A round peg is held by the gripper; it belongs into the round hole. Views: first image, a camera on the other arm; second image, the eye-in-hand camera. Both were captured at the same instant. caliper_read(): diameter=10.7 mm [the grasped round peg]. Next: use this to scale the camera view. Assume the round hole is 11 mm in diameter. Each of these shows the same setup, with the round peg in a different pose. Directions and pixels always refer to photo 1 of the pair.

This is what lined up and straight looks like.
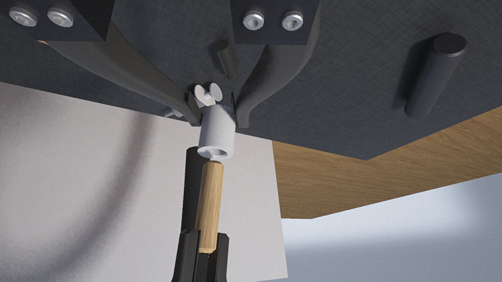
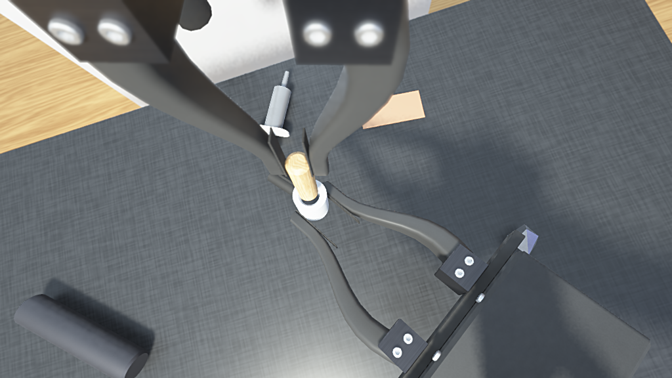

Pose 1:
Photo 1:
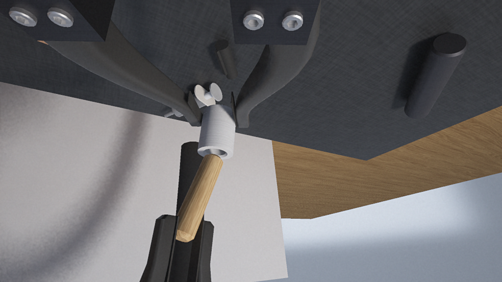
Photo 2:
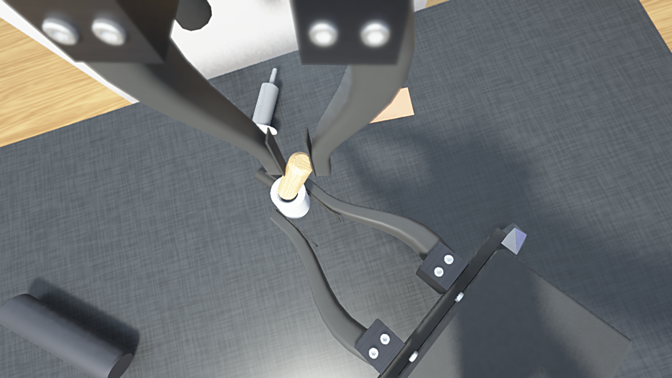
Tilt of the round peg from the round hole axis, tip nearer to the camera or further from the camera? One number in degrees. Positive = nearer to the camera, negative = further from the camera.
-12

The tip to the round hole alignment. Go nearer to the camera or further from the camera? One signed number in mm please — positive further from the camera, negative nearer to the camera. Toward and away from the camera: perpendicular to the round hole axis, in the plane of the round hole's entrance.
0.0
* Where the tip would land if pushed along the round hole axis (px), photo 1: [215, 153]
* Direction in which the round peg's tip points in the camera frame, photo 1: [0.25, -0.75, 0.61]

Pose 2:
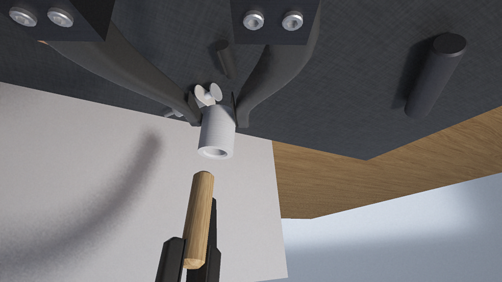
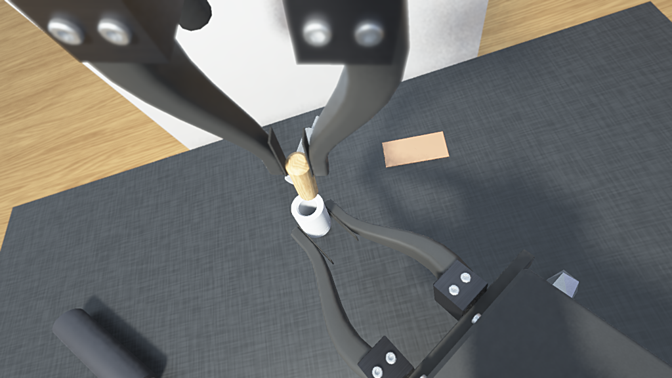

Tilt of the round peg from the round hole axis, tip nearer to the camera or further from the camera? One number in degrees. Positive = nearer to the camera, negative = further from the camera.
-15
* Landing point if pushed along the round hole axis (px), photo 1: [207, 152]
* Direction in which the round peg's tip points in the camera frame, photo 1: [0.00, -0.77, 0.64]
